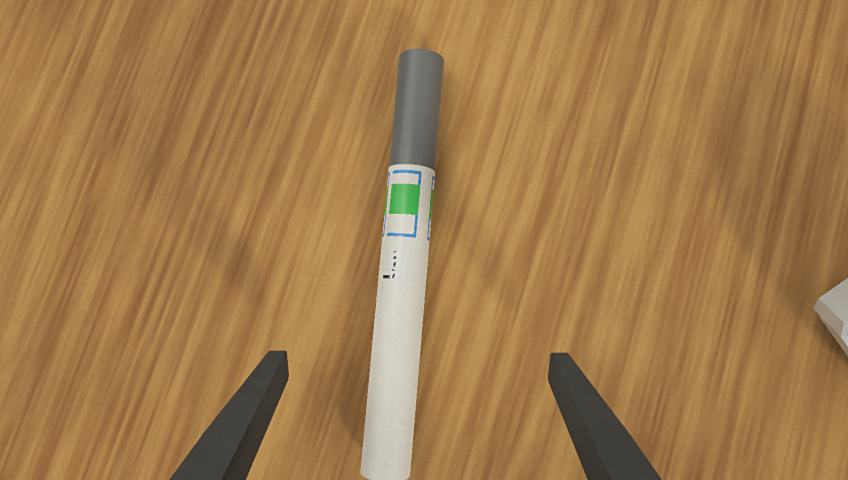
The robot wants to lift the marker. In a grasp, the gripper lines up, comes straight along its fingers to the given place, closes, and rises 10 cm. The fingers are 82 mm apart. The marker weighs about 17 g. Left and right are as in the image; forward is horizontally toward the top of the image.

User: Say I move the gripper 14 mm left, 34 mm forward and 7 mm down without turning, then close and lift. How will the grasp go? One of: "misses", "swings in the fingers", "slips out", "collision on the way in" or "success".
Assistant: success

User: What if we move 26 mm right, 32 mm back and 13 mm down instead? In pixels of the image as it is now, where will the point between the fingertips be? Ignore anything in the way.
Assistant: (496, 455)

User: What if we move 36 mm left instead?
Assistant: (304, 364)

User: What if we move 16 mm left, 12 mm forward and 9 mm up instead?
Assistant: (364, 327)

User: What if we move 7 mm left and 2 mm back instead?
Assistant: (397, 372)

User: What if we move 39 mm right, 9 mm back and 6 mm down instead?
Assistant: (539, 388)
